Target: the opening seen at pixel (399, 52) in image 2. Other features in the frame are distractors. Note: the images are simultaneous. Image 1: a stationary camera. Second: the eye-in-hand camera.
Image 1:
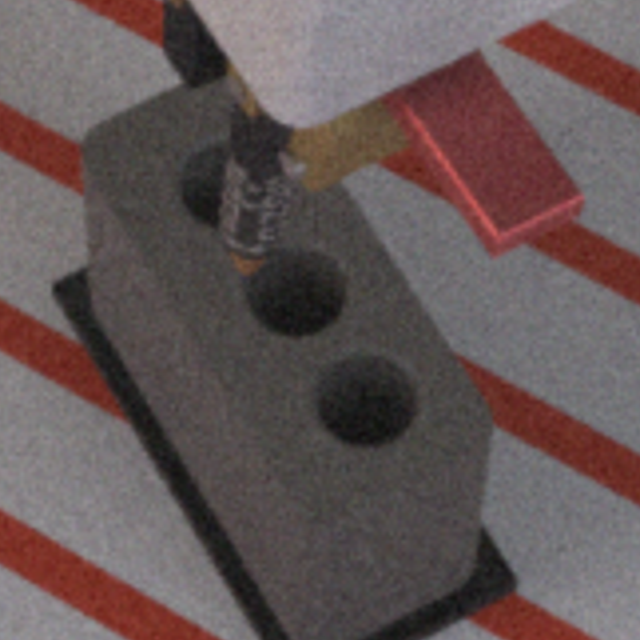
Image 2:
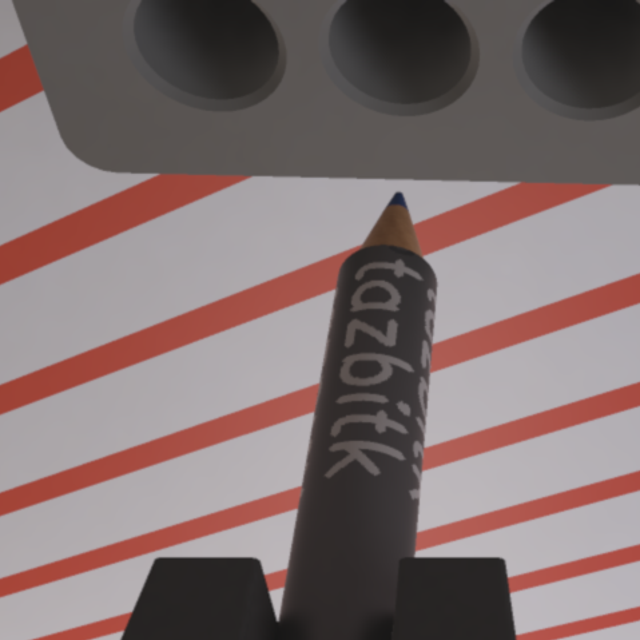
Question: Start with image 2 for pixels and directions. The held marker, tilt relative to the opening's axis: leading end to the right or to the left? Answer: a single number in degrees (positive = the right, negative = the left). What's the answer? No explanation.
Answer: +1
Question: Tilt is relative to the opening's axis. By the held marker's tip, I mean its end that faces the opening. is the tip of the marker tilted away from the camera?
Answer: yes
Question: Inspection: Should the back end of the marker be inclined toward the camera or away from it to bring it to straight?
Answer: The back end should be inclined 5° away from the camera.
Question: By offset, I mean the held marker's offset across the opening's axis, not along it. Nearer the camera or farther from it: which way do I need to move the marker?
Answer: Nearer the camera.
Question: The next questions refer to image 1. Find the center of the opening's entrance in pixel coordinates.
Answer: [297, 287]
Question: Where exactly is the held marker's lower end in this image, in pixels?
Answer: [244, 278]
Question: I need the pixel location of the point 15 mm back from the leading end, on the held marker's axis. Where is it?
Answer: [251, 233]
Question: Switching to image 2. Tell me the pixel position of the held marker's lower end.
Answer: [398, 195]
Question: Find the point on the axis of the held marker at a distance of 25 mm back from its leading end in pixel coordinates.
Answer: [380, 340]
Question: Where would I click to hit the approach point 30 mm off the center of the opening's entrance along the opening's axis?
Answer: [377, 223]
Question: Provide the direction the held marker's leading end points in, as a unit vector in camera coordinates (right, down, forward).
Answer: [0.00, -0.71, 0.70]
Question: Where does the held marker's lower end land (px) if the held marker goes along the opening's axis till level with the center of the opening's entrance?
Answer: [407, 121]
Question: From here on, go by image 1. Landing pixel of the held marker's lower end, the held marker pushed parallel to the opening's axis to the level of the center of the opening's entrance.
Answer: [244, 316]
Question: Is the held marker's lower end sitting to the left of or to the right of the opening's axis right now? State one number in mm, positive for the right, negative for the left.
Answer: -9
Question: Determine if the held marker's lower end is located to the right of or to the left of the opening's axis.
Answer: left
